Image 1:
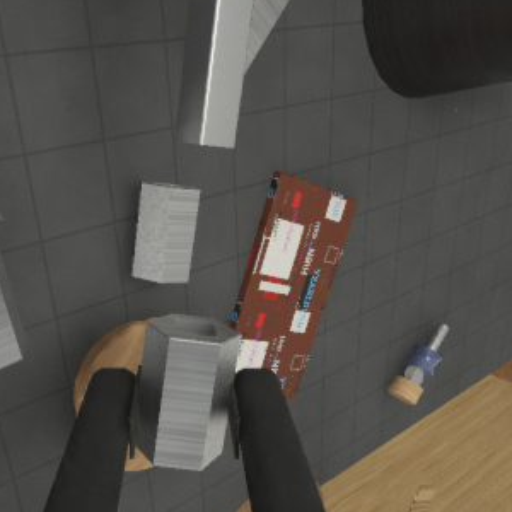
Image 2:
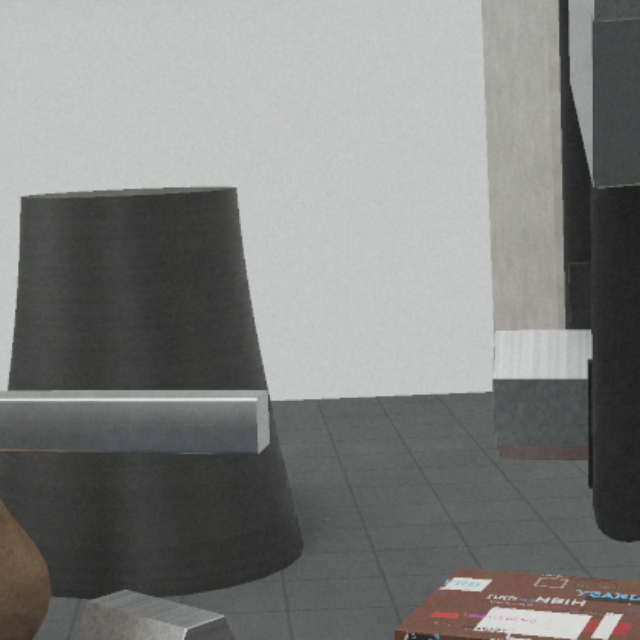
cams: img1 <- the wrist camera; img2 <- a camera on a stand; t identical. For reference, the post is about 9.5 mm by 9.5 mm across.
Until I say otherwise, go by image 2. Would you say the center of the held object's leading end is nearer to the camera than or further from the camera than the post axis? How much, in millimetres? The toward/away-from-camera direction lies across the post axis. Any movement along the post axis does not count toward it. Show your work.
Image 2: leading end at (497, 395), post at (263, 421)
Image 1: leading end at (194, 327), post at (204, 144)
Let g be the gap along the axis, d the offset away from image 2's camera, and s the offset downward in image 2
s ≈ -4.3 mm
In image 2 it looks 39.0 mm out along the axis: 0.98 g + 0.21 d = 39.0
In image 1 it looks 2.7 mm across the axis (right is positive): 0.66 d - 0.75 s = 2.7
Solving: g = 40.0 mm, d = -0.8 mm
So: nearer, 0.8 mm

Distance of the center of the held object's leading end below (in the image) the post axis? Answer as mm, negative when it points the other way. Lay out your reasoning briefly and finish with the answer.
Leading end at (497, 395), post at (263, 421)
Gap along the axis ≈ 40.1 mm
Pushed straight on, it lands at (261, 395)
Its miss has a component of 25.3 px toward the top of the picture
Scale that way ≈ 5.88 px/mm
Offset = 25.3 / 5.88 = 4.3 mm
So: -4.3

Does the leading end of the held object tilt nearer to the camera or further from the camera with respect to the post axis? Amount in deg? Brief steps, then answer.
If it were straight, the held object would be seen about 86° from end-on
It's seen about 85° from end-on
Its rear end leans 86 - 85 = 1° nearer to the camera, so its leading end points further from the camera
So: further, 1°

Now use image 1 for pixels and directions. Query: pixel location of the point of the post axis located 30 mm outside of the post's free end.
(188, 280)

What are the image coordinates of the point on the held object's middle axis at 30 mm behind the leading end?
(177, 443)

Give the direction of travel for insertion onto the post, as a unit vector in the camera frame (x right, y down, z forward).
[0.11, -0.94, -0.31]

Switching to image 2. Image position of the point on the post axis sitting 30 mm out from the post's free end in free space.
(438, 421)

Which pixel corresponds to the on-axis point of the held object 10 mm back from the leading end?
(559, 395)

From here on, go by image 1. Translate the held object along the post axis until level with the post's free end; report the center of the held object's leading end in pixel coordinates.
(217, 146)
